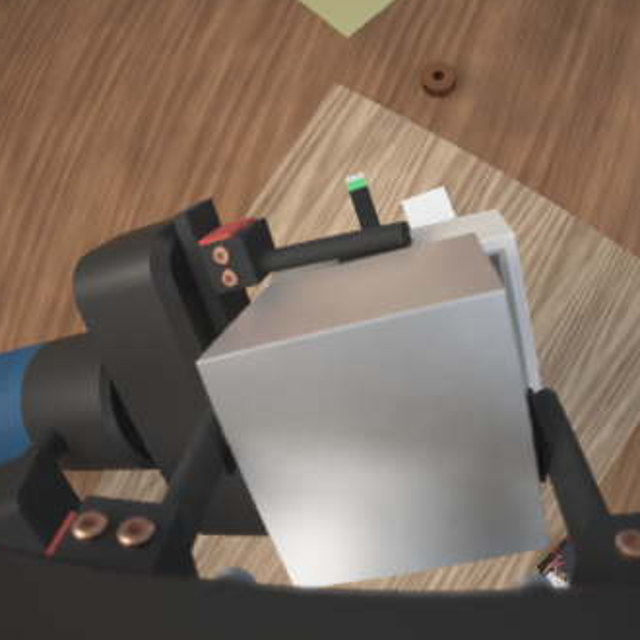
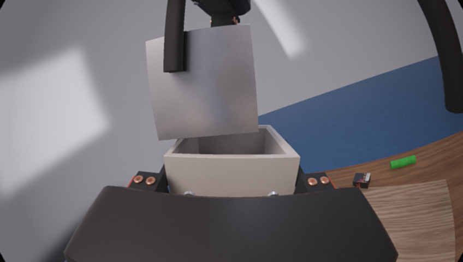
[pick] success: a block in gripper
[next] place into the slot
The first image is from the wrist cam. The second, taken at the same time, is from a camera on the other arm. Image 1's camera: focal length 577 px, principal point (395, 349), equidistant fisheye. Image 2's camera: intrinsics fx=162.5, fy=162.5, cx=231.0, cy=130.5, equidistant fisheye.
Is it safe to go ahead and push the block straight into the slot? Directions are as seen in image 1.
No. Tilt the block's tail end 2.2 degrees to the right and 5.1 degrees away from the viewer, pivoting on its leading end. Shift the block 5.4 mm to the right and 13.5 mm away from the viewer. Then push it straight in.

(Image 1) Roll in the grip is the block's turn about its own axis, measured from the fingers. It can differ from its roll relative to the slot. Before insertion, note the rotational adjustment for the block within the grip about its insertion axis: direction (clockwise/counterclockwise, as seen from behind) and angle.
Clockwise, 16.0°

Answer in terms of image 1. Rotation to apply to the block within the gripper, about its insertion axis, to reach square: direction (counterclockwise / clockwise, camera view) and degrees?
clockwise, 16.0°
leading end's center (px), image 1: (396, 353)
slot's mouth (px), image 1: (415, 378)
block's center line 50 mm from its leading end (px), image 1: (386, 442)
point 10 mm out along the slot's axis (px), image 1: (416, 394)
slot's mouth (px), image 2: (231, 136)
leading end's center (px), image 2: (212, 124)
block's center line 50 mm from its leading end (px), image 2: (204, 54)
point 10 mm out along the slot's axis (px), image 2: (231, 123)
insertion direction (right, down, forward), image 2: [0.00, 0.96, 0.26]
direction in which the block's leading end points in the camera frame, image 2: [0.09, 0.96, 0.28]
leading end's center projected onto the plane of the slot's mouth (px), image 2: (212, 136)
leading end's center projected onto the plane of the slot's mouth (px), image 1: (396, 339)

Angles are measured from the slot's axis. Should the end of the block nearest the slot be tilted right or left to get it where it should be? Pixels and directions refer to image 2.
left

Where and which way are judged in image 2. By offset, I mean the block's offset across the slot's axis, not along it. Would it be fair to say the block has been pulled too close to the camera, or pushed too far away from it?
pulled

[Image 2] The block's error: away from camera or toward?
Toward the camera.
